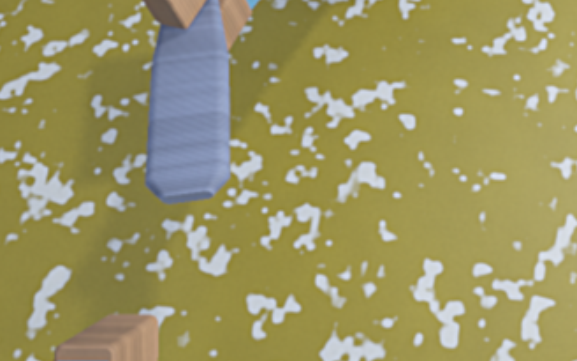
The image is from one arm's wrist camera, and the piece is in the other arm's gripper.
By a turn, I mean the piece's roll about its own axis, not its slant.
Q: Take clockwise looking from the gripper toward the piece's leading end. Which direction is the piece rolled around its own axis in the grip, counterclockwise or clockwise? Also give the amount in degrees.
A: 9 deg counterclockwise

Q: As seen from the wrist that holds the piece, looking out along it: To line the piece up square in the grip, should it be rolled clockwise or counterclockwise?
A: clockwise

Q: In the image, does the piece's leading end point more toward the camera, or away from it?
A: toward
